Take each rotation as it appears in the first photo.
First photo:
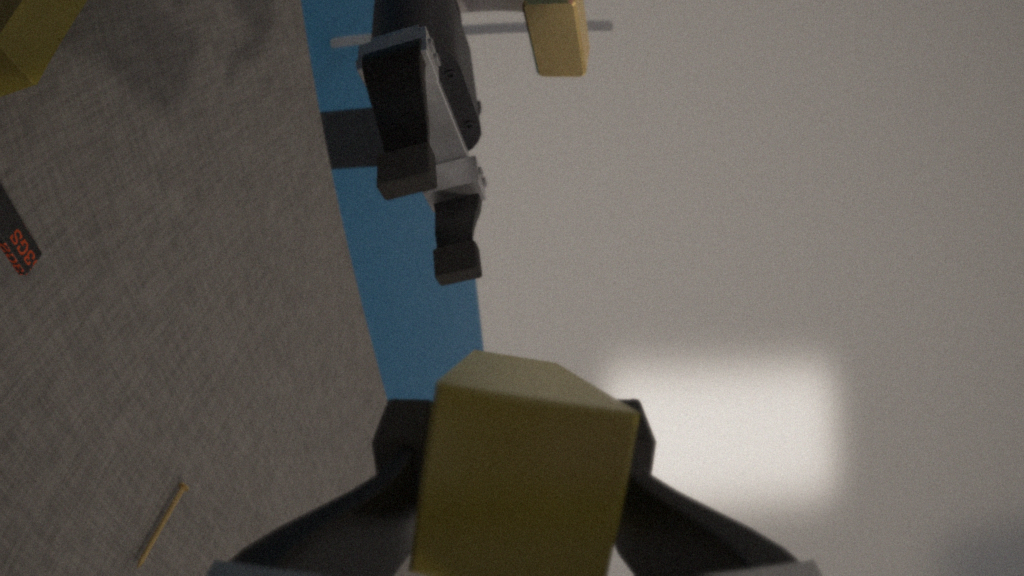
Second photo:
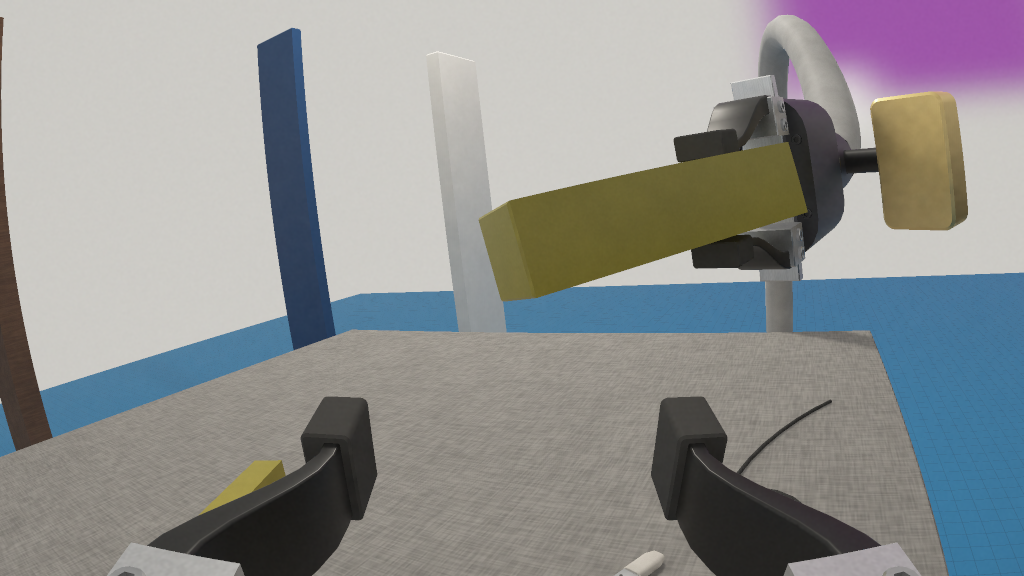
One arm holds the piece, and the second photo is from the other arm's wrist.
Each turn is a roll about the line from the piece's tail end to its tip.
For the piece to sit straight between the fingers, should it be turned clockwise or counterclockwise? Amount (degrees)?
counterclockwise, 9 degrees
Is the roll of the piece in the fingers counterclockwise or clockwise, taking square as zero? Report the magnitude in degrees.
clockwise, 9 degrees
